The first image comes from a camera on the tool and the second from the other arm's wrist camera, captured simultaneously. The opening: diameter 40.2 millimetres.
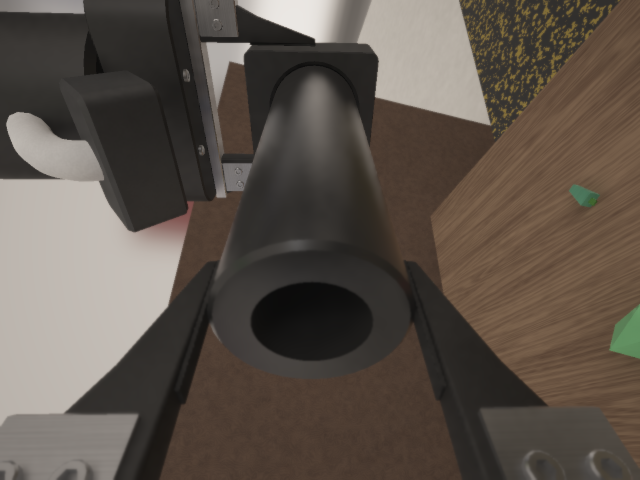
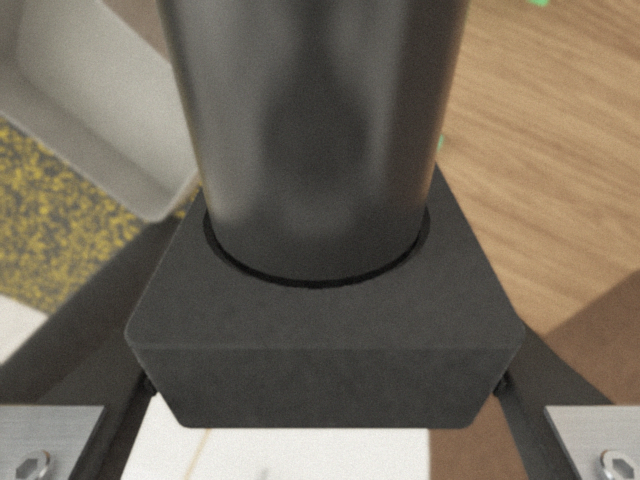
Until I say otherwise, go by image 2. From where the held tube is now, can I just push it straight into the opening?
Yes. It's lined up and straight, so push it straight in.
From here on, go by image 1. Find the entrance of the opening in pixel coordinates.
(314, 111)
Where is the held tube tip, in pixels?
(314, 111)
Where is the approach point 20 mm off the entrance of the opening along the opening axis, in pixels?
(314, 125)
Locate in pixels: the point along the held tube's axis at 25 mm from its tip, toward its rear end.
(314, 130)
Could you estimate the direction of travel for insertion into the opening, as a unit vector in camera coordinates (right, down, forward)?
[-0.02, -0.62, 0.79]
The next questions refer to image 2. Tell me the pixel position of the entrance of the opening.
(317, 207)
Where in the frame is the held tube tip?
(317, 206)
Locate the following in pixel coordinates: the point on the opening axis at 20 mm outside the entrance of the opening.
(315, 102)
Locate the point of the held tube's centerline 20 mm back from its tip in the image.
(315, 100)
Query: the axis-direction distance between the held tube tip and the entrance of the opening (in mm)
0.2
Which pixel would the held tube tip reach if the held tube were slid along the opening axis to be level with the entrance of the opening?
(317, 207)
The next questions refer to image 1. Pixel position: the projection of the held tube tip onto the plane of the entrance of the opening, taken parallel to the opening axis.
(314, 111)
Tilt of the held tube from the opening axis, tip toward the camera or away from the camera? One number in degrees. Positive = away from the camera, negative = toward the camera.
0
